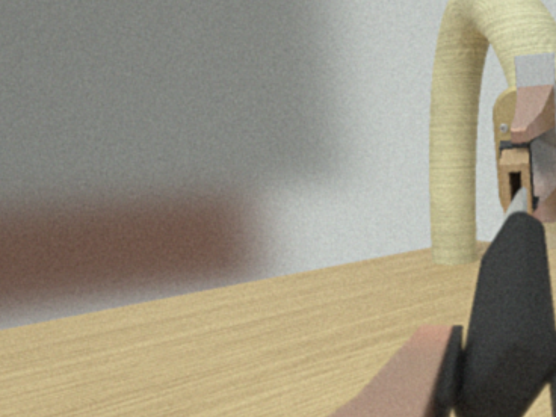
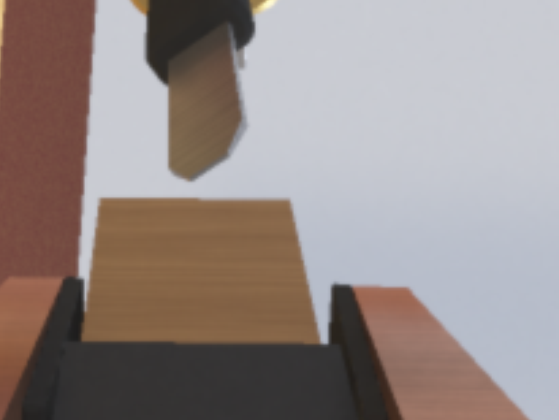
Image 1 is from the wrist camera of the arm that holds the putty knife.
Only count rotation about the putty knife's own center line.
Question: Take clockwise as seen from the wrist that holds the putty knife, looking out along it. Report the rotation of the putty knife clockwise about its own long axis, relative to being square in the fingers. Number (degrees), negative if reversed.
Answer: 29
